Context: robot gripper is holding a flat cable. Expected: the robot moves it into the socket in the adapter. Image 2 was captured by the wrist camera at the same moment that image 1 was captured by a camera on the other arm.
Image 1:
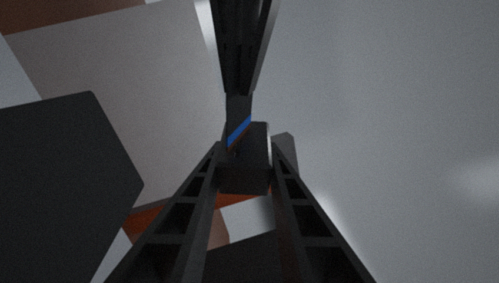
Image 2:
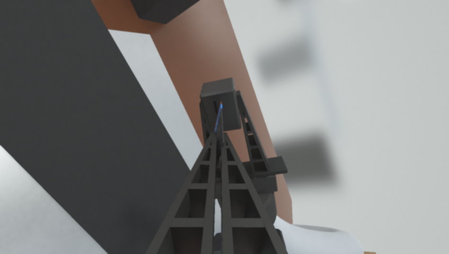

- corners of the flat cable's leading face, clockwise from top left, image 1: [248, 127], [250, 127], [227, 153], [225, 152]
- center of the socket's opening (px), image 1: [239, 139]
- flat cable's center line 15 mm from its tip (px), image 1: [240, 116]
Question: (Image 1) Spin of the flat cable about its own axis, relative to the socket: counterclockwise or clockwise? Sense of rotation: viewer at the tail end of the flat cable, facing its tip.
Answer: clockwise
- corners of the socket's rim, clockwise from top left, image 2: [213, 101], [215, 101], [222, 128], [220, 128]
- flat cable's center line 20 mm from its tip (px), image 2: [218, 129]
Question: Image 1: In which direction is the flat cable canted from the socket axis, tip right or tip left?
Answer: left
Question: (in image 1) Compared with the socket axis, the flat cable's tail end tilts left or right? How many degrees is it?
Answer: right, 3 deg
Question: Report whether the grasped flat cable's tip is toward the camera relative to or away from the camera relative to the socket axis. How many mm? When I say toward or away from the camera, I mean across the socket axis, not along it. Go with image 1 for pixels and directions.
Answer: away, 0.4 mm
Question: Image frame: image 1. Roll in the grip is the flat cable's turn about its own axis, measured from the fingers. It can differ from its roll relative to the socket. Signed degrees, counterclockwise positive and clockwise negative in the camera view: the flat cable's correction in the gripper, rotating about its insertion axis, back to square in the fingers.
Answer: 10°
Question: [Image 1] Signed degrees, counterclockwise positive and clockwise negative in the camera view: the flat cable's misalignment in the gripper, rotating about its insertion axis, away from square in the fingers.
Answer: -10°
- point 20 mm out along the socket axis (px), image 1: [238, 109]
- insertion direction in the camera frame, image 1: [-0.01, 0.78, 0.63]
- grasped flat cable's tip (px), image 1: [239, 138]
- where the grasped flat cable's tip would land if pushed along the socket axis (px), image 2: [218, 115]
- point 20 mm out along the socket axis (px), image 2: [217, 130]
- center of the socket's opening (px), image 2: [218, 115]
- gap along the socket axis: 0.5 mm
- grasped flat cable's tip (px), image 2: [218, 115]
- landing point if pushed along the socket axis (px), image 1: [239, 139]
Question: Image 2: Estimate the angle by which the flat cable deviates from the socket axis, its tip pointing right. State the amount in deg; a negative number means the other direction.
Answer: -3
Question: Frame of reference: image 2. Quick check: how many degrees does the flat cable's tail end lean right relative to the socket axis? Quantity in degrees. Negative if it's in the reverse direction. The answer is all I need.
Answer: 3
